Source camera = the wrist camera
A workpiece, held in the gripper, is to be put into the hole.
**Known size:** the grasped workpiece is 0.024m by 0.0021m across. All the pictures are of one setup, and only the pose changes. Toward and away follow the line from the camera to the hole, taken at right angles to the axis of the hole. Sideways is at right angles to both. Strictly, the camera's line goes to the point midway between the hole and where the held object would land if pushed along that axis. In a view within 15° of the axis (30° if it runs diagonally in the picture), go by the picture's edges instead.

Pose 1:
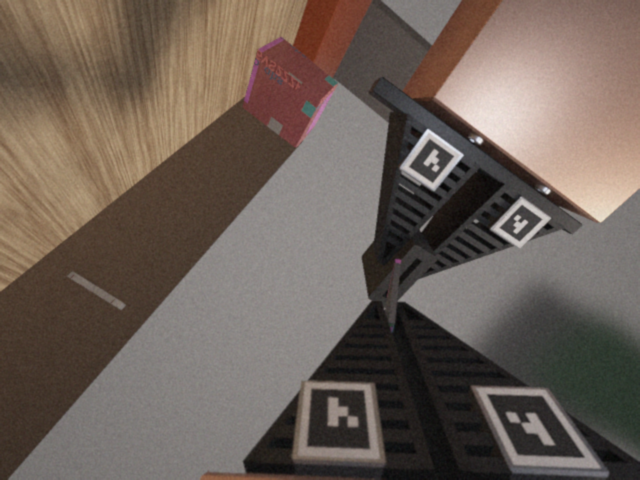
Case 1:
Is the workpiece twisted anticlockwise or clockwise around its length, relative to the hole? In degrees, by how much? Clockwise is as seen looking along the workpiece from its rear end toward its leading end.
Anticlockwise, 29 deg
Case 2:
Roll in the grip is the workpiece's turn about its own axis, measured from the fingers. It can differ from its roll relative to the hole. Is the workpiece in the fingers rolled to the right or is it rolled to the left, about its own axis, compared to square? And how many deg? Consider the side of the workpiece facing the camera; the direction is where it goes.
Right, 2 deg
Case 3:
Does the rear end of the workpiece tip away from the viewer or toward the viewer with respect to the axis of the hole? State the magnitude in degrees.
Away, 5 deg
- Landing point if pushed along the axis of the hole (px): (391,273)

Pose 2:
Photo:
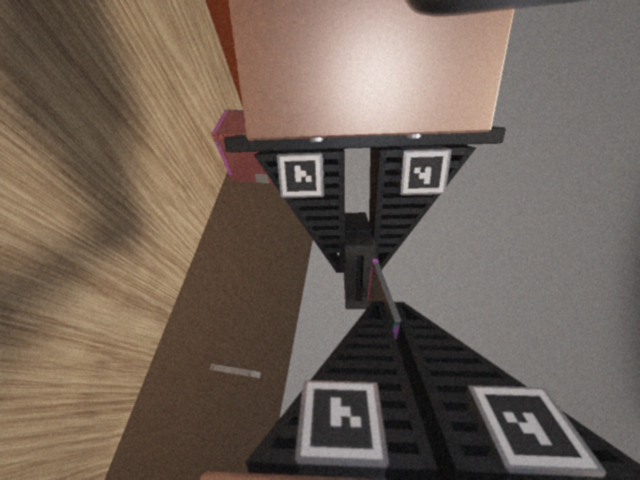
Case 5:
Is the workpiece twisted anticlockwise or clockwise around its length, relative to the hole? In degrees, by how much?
Clockwise, 2 deg
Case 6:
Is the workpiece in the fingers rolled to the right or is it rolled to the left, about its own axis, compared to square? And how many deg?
Right, 1 deg
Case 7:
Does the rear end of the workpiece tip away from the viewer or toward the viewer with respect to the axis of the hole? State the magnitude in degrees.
Away, 10 deg
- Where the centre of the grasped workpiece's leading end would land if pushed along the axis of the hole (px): (371,277)

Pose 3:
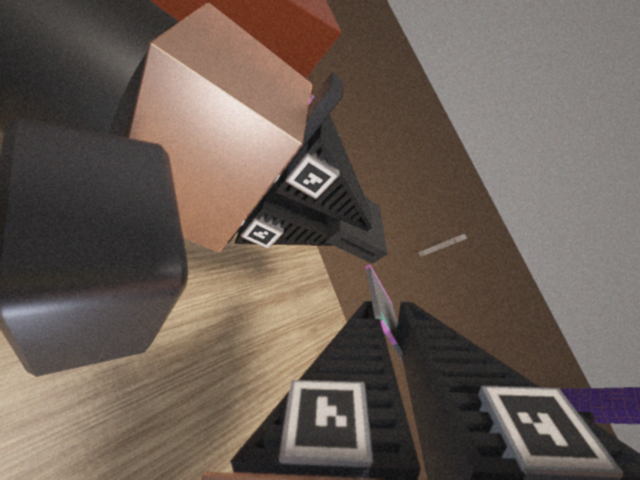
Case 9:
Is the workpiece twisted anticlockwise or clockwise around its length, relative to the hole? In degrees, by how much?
Clockwise, 24 deg
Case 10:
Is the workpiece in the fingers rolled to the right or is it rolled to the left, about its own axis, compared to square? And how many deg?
Left, 29 deg
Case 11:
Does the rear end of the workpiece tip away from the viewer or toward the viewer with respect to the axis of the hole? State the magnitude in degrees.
Toward, 23 deg
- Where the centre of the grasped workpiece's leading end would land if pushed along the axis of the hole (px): (372,232)

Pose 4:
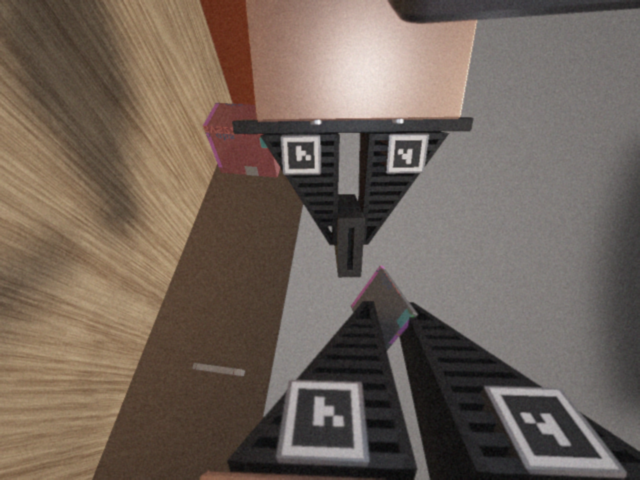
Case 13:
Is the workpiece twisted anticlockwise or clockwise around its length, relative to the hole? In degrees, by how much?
Clockwise, 32 deg
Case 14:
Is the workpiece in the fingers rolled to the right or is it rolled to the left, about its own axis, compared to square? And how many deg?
Right, 31 deg
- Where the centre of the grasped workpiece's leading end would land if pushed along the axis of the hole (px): (359,258)
